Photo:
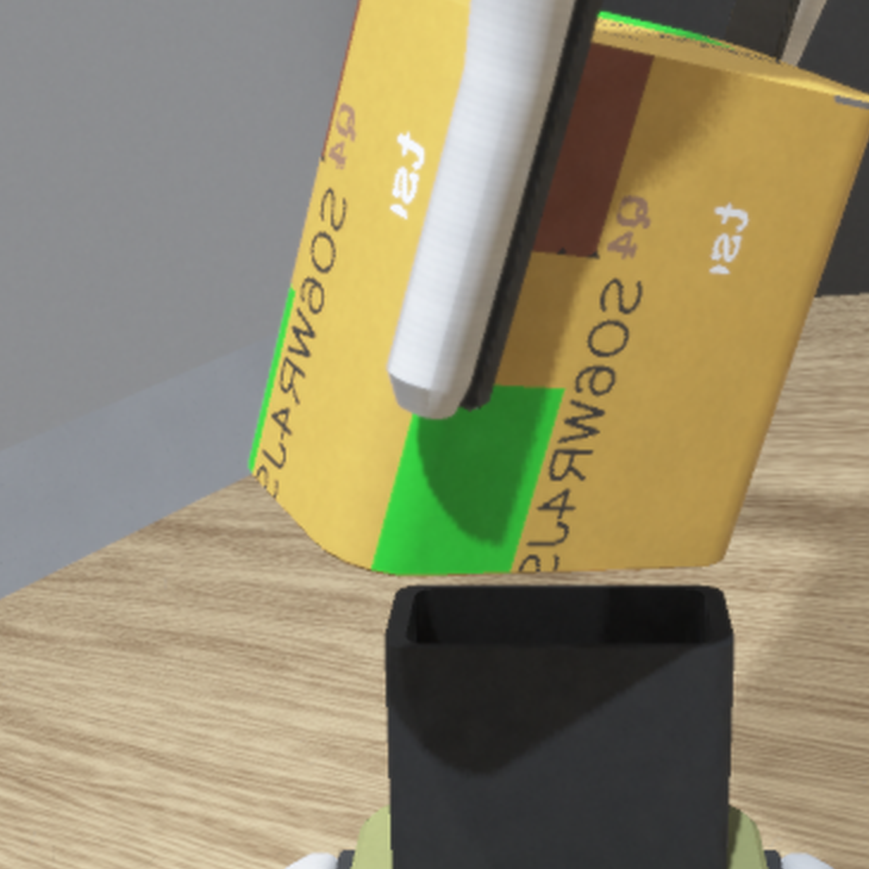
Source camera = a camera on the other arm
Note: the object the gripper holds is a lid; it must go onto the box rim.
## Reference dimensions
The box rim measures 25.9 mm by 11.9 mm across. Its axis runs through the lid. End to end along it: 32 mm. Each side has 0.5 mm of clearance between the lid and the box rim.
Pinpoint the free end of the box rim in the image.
(559, 615)
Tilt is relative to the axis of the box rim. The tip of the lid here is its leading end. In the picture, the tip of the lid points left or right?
left
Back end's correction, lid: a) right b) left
b
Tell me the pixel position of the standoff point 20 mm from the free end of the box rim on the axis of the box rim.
(559, 362)
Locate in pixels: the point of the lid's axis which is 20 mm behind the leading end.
(578, 226)
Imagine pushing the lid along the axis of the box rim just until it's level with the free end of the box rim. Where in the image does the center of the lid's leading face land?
(497, 687)
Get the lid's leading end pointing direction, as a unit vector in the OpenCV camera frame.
[-0.27, 0.91, 0.31]
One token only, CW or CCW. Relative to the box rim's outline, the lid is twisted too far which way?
CCW
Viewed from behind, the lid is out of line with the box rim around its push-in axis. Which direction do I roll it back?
Clockwise
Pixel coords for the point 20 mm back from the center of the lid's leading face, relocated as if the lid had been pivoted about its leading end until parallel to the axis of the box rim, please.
(491, 213)
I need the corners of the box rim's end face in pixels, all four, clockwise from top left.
(397, 584), (722, 585), (737, 648), (381, 648)
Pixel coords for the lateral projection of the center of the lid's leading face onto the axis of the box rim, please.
(559, 452)
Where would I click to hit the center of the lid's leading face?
(495, 510)
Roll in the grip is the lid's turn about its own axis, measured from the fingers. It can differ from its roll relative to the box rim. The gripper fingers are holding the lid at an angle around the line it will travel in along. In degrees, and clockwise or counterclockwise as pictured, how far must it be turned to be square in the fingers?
30 degrees, counterclockwise
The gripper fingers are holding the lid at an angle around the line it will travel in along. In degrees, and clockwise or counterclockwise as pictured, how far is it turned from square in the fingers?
30 degrees, clockwise
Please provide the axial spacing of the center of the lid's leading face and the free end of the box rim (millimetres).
13.0
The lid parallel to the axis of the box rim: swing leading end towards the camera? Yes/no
yes
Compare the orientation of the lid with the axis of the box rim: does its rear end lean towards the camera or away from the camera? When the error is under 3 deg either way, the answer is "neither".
neither
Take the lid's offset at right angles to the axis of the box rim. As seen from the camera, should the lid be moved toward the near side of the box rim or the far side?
far
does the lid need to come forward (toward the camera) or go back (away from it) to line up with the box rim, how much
back, 12.3 mm
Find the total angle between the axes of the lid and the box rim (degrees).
16
